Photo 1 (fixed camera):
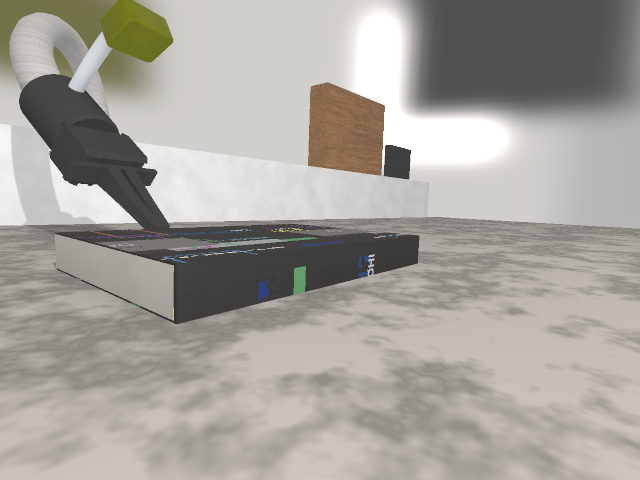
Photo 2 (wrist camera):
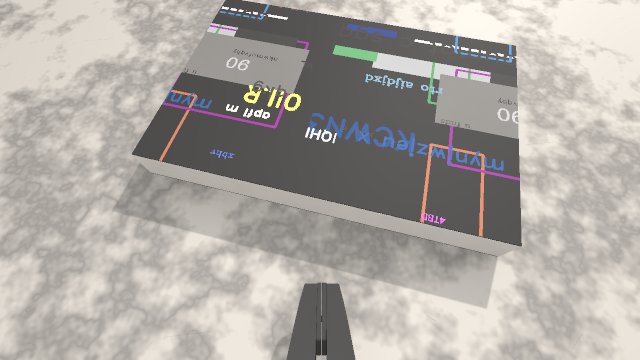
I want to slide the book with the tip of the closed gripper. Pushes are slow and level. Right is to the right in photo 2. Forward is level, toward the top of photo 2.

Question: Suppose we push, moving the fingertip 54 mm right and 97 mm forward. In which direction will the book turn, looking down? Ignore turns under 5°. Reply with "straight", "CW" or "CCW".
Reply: CCW
